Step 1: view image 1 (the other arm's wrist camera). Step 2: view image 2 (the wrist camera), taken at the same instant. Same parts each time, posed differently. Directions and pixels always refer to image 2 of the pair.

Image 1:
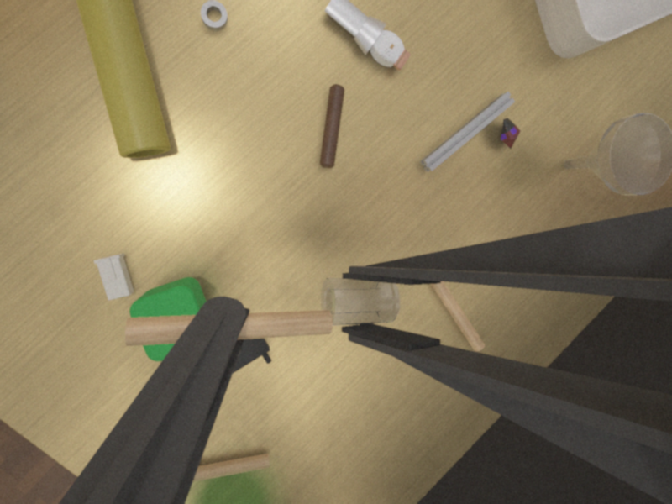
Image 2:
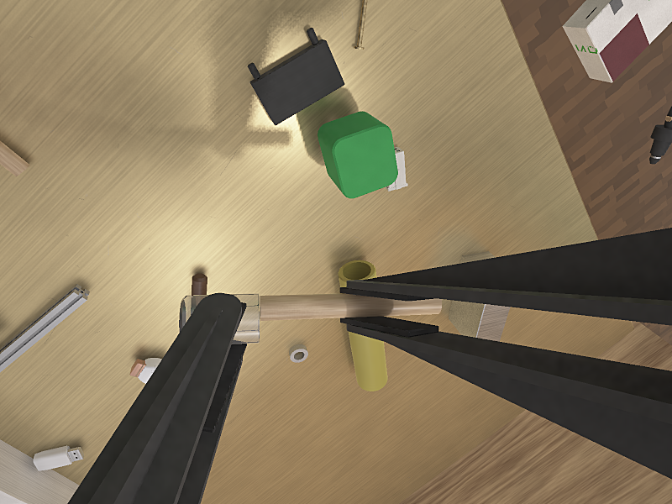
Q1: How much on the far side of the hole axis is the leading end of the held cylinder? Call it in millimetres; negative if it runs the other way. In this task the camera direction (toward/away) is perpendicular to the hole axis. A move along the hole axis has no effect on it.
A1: -7
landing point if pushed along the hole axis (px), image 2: (259, 308)

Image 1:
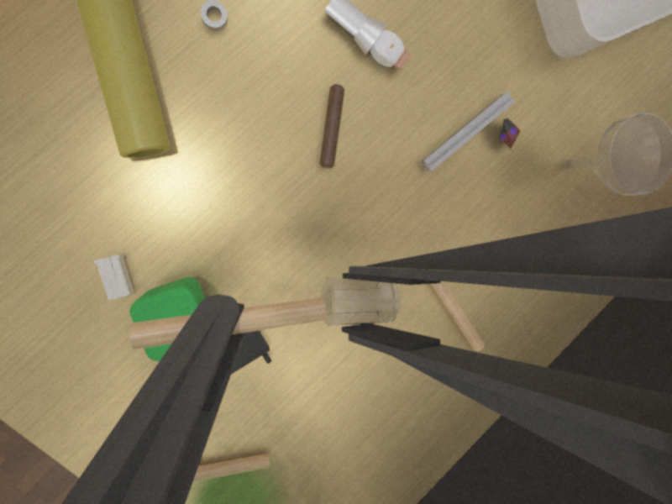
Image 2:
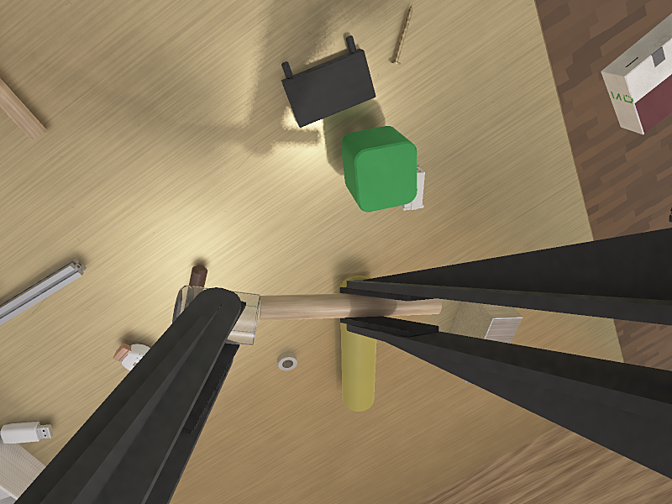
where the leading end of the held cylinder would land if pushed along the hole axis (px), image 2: (258, 307)

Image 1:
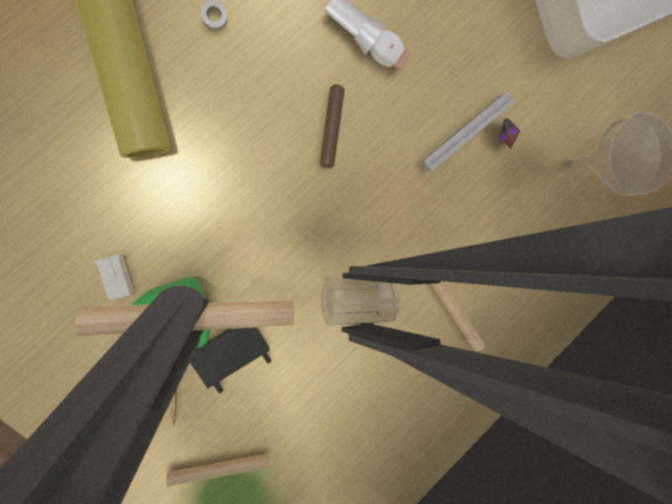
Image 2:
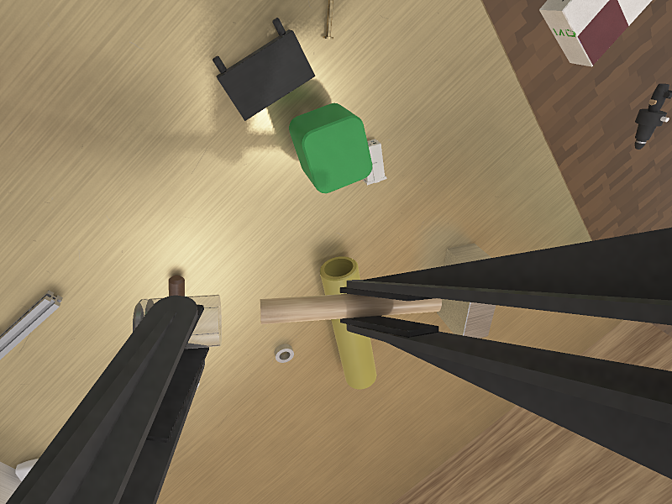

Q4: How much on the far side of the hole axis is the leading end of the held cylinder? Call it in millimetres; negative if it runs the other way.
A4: -3
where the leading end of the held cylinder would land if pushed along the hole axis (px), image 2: (219, 314)

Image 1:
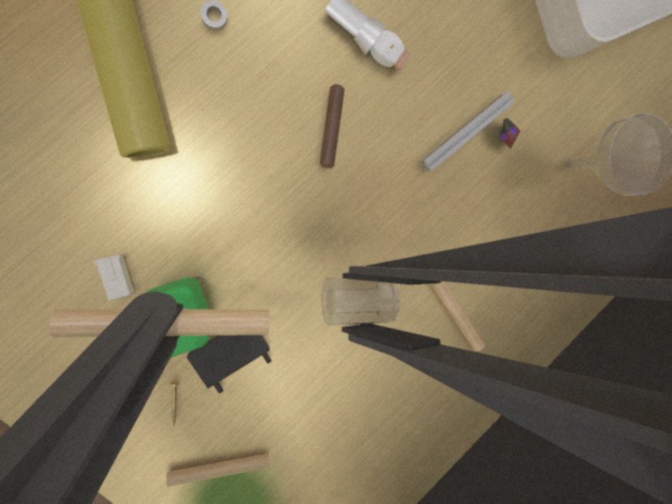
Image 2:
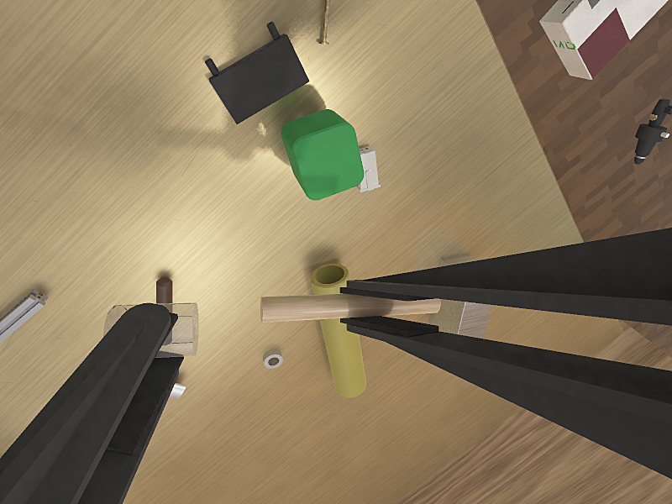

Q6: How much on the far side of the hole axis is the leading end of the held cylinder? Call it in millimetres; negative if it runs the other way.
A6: -4
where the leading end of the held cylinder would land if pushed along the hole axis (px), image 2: (194, 311)

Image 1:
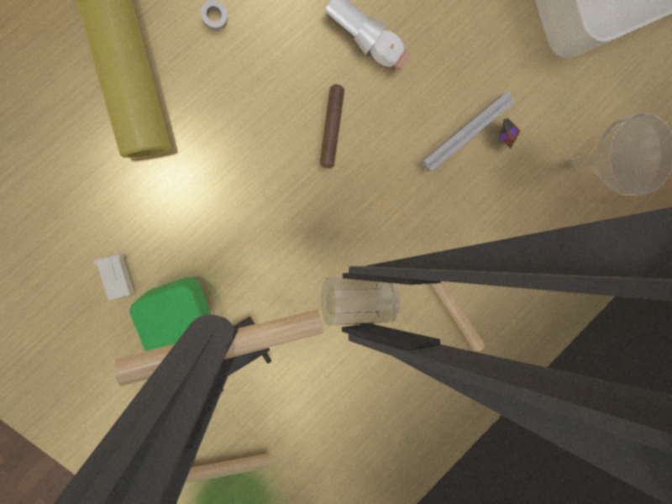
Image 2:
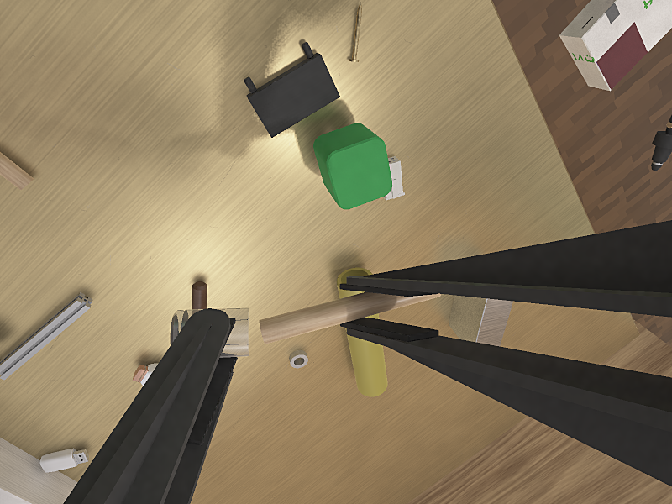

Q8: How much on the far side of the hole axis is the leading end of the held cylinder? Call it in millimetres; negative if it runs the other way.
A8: -9
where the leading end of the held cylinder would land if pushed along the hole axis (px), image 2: (248, 332)
